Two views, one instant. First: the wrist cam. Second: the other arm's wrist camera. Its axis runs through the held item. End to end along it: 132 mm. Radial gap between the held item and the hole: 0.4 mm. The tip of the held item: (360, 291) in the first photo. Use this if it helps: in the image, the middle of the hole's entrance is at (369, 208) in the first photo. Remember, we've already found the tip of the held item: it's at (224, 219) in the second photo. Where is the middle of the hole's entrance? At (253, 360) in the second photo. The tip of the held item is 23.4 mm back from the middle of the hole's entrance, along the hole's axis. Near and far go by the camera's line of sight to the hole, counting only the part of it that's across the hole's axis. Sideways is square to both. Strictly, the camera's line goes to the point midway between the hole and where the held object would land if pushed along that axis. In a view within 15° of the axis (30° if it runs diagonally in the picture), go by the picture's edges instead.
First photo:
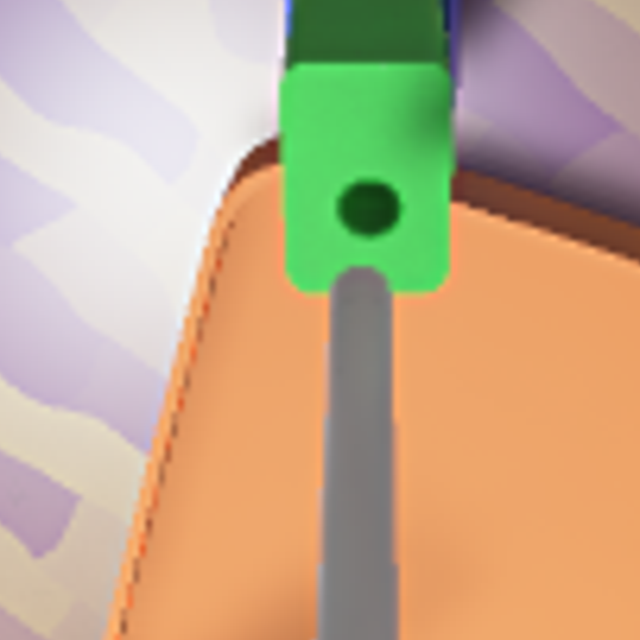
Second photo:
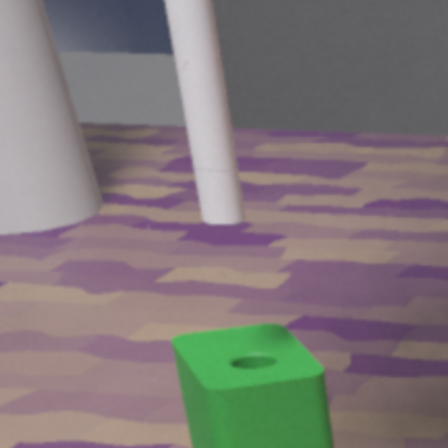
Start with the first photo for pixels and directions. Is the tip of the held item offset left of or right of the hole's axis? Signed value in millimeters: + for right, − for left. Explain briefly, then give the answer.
Tip at (360, 291), hole at (369, 208)
Gap along the axis ≈ 23.4 mm
Pushed straight in, it lands at (361, 207)
Its miss has a component of 8.5 px left
Scale that way ≈ 8.91 px/mm
Offset = 8.5 / 8.91 = 1.0 mm
Final answer: -1.0
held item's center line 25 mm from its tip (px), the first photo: (359, 407)
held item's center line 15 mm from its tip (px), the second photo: (208, 119)
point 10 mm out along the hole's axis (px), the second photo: (244, 302)
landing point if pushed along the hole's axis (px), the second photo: (247, 361)
